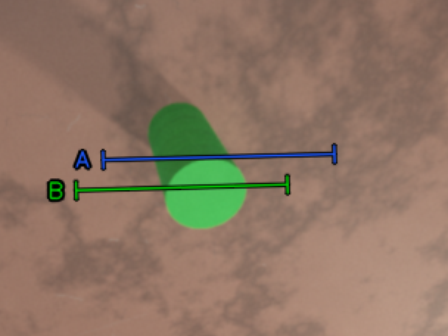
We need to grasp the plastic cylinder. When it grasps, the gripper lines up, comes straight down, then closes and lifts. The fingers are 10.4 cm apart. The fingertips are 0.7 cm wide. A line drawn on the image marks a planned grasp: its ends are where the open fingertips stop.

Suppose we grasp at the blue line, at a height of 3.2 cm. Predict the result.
It's held firmly, and lifts cleanly.
